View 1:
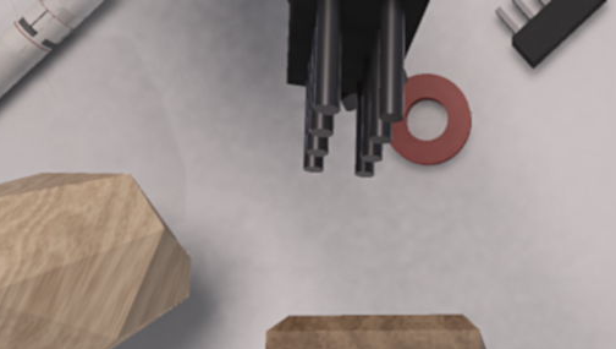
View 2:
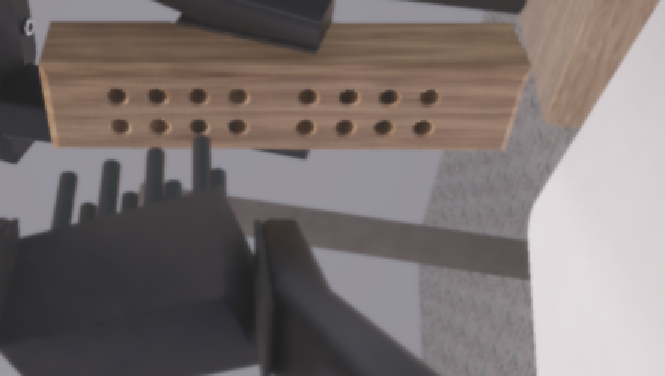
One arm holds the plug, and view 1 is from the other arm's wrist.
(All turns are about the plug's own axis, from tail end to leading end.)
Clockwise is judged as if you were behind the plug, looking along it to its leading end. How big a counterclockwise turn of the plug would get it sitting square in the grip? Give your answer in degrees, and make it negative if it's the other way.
-19
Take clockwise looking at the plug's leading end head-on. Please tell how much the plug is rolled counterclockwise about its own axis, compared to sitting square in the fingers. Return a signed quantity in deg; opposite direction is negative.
-19
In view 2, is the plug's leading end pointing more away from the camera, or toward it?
away
